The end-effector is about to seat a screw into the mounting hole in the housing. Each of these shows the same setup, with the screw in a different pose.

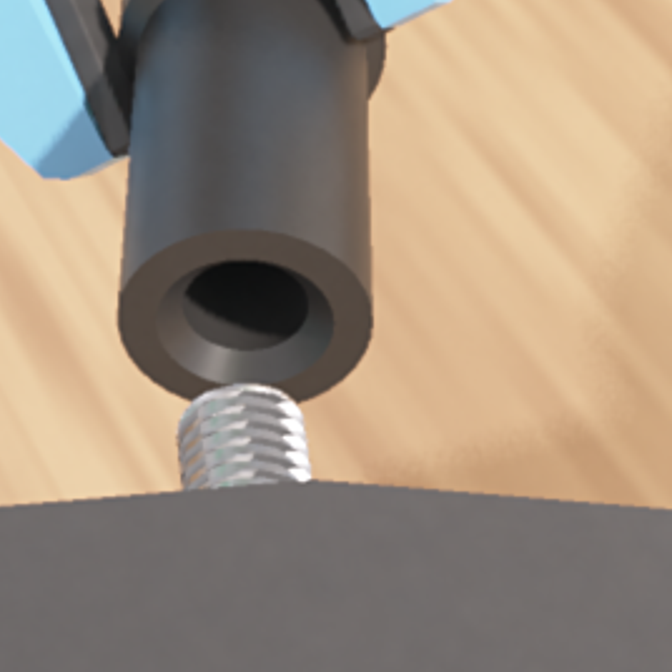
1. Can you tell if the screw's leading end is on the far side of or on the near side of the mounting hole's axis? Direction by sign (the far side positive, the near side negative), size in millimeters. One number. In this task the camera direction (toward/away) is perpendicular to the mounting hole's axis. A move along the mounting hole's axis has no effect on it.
-5
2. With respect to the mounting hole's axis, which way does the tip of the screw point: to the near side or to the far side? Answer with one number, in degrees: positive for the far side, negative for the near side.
0
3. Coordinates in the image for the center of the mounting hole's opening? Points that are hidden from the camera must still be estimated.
(245, 324)
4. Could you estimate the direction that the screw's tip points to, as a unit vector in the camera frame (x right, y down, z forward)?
[-0.10, -0.77, 0.63]
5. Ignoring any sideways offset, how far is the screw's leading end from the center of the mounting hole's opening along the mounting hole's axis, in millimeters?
14 mm

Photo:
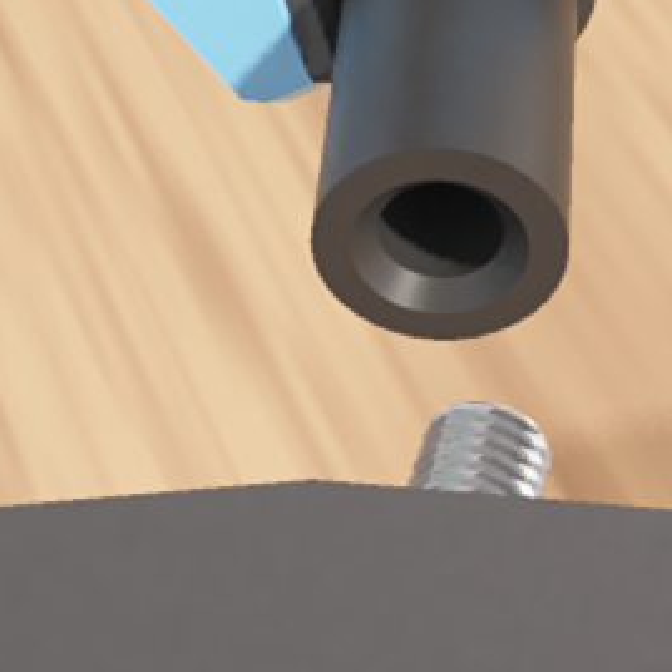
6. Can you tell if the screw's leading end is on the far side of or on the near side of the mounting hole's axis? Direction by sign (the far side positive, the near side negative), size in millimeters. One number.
0
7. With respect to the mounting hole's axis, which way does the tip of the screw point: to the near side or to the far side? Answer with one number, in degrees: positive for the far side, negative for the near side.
1
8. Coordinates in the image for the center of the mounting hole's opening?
(439, 248)
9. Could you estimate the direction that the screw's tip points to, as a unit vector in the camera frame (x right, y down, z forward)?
[0.28, -0.73, 0.62]
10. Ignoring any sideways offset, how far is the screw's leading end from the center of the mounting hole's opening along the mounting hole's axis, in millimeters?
17 mm

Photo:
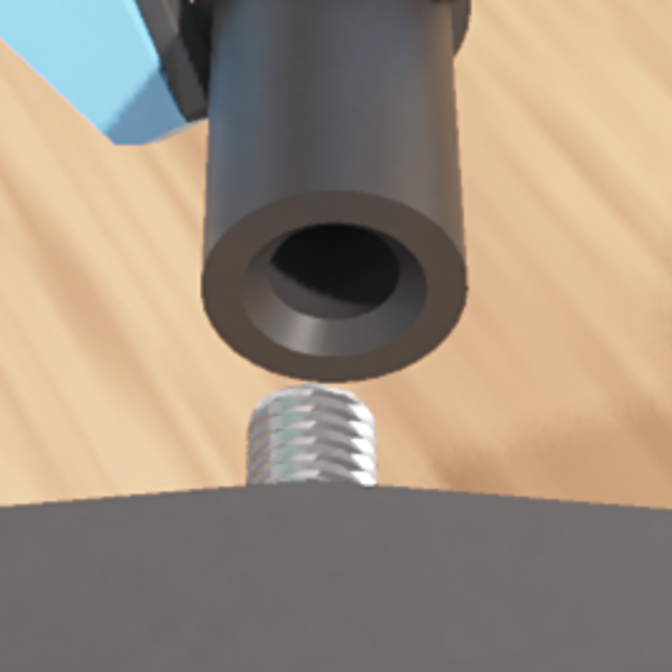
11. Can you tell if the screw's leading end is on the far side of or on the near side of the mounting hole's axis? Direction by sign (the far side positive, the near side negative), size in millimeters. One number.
1
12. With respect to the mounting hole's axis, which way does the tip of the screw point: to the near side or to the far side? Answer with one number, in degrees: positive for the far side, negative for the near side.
0
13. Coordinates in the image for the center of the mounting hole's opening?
(334, 291)
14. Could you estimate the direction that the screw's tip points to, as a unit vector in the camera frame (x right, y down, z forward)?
[0.01, -0.77, 0.63]
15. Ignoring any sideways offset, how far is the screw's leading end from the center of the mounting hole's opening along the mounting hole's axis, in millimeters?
11 mm

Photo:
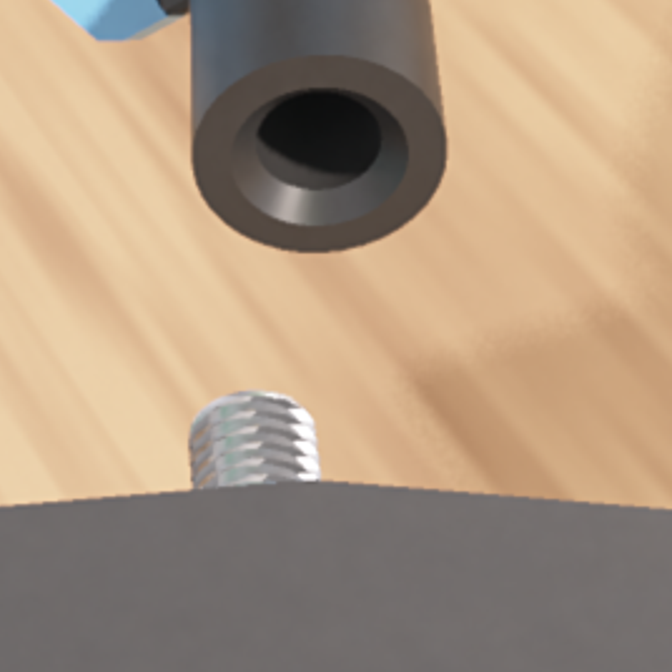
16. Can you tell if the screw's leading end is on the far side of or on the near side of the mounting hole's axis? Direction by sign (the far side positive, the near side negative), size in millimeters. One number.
3
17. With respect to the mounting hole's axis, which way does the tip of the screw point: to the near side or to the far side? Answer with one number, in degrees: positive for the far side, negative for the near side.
0
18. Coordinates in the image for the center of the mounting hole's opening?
(319, 158)
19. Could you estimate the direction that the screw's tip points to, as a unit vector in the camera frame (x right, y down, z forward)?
[-0.08, -0.76, 0.64]
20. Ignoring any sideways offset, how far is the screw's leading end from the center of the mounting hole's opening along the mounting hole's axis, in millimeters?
22 mm

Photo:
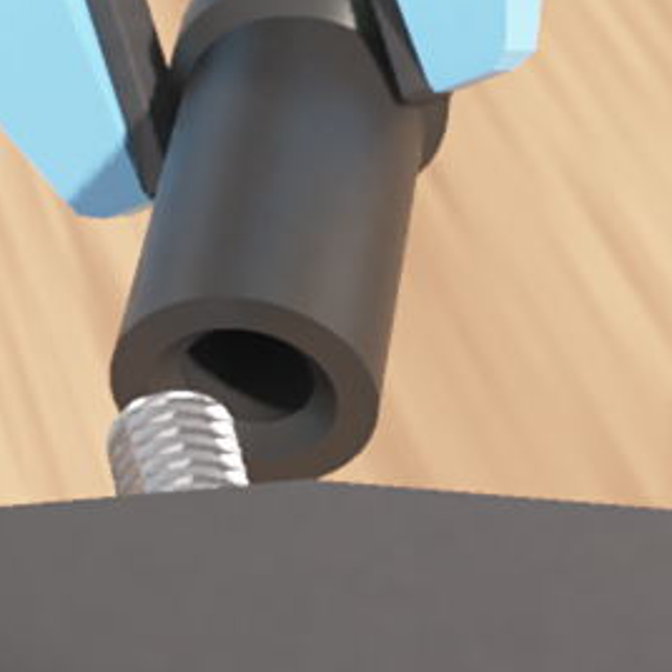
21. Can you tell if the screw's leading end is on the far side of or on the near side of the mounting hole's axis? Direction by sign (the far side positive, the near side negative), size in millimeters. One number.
-1
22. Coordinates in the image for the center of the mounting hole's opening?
(243, 396)
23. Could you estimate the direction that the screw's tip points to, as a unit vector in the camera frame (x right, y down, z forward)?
[-0.21, -0.76, 0.62]
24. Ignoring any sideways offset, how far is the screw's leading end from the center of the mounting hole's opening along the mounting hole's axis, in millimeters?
5 mm

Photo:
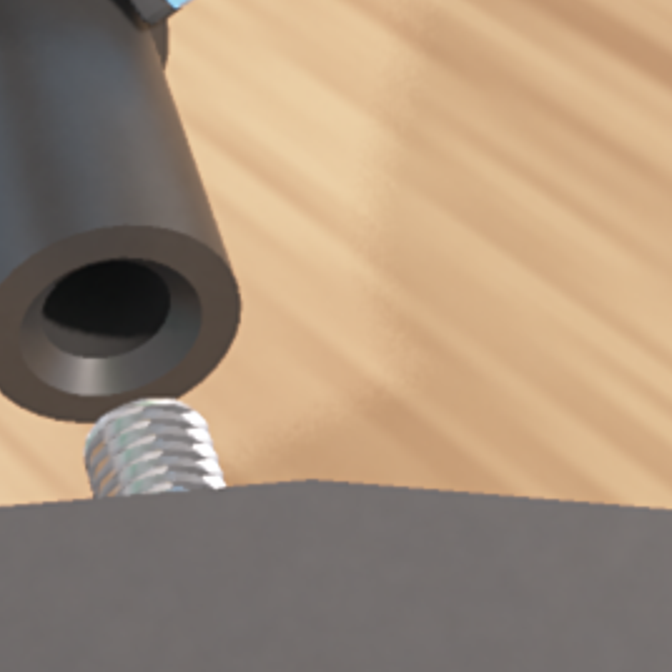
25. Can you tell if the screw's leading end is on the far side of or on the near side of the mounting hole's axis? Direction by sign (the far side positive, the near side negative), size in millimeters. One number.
0
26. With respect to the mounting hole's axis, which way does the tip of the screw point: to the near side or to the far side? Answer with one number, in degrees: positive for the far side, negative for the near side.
0
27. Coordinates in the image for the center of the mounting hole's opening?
(111, 328)
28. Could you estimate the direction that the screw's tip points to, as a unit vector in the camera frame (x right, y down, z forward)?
[-0.24, -0.74, 0.63]
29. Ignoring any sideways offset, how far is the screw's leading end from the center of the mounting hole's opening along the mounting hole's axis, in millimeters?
10 mm

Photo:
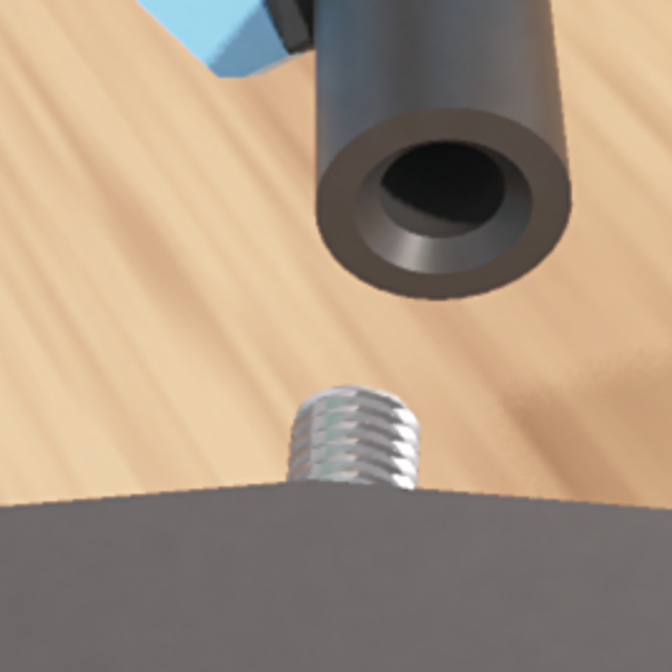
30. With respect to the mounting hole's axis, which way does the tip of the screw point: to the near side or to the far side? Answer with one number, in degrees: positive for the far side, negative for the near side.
0
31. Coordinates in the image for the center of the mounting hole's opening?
(443, 208)
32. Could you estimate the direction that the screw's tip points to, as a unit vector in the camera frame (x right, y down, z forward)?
[0.08, -0.77, 0.63]
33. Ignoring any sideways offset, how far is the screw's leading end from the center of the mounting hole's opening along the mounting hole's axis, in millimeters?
19 mm

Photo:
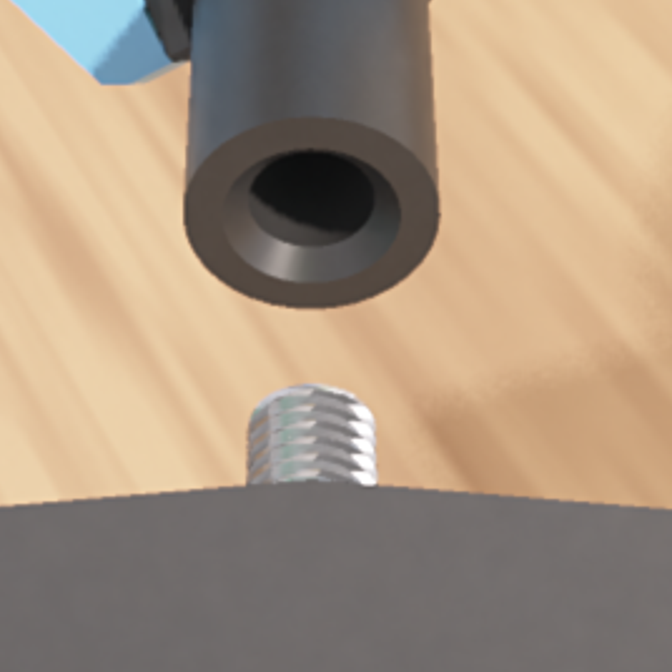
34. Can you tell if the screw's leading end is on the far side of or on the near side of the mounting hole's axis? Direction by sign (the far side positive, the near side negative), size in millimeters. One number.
0
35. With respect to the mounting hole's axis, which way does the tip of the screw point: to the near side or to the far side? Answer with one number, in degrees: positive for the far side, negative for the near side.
0
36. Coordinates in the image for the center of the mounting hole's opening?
(311, 217)
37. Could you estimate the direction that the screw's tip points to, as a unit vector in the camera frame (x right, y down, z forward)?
[0.01, -0.77, 0.63]
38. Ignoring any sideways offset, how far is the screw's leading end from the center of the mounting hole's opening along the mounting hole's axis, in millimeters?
18 mm
